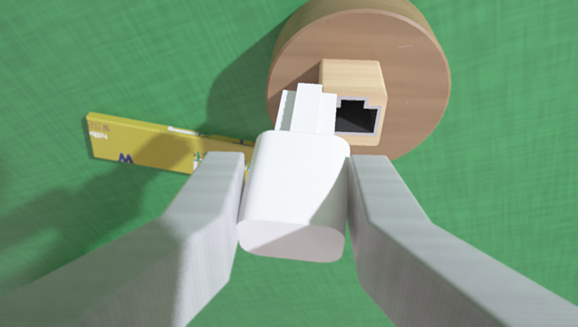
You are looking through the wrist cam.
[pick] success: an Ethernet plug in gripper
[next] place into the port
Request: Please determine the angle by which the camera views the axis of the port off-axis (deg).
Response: 35°
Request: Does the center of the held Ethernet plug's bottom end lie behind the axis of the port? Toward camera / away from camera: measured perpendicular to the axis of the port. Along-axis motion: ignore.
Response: no
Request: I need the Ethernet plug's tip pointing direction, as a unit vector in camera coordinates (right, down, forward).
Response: [0.13, -0.76, 0.64]
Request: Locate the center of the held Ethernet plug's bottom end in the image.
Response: [309, 103]
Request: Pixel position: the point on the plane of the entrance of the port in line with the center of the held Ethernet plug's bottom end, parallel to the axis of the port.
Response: [310, 91]
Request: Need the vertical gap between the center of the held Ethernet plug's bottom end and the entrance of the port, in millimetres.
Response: 4.9 mm
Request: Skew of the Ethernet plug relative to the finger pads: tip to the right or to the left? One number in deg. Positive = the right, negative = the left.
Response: +6
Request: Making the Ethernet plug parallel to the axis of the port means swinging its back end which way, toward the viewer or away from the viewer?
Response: toward
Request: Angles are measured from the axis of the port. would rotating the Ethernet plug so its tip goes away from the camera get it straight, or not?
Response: yes
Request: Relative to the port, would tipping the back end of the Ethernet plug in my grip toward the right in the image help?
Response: Yes
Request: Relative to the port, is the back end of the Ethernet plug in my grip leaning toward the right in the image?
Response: No
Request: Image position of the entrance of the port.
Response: [350, 120]
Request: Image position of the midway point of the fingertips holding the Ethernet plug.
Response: [295, 182]
